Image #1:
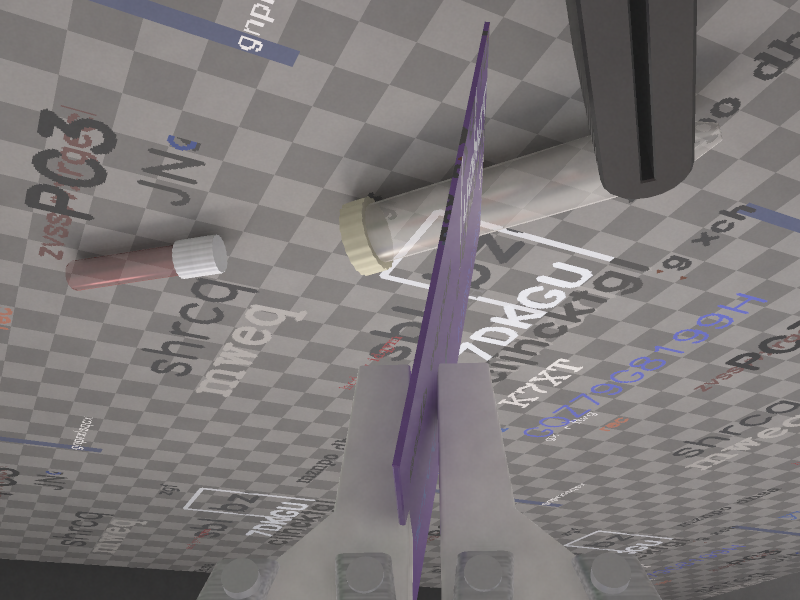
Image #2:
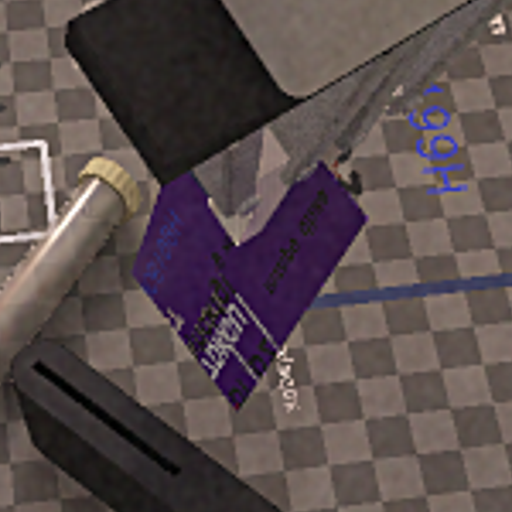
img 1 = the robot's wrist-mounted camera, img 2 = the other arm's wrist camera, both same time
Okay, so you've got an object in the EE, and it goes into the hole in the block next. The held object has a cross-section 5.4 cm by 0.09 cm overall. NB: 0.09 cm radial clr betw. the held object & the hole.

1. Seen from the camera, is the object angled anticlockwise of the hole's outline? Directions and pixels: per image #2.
No
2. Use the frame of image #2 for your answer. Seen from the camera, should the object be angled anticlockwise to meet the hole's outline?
Yes
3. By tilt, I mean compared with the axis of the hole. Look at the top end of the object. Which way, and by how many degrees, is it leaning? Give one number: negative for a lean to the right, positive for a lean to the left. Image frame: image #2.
-14°
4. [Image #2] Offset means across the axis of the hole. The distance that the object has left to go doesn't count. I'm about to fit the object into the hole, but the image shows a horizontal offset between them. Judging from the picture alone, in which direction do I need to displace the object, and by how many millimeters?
Left, 24 mm.
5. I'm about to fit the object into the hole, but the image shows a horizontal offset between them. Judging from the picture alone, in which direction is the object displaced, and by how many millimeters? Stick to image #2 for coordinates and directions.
Right, 24 mm.
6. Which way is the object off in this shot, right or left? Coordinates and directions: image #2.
It's off to the right.
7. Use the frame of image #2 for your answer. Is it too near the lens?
No
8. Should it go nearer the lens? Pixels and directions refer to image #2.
Yes
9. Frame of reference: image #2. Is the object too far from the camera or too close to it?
Too far from the camera, by 22 mm.
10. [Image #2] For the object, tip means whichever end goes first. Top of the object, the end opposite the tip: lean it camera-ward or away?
Camera-ward
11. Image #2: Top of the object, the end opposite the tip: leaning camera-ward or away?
Away
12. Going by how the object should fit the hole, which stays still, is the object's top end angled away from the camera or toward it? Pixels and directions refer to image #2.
The top end is angled 2 degrees away from the camera.
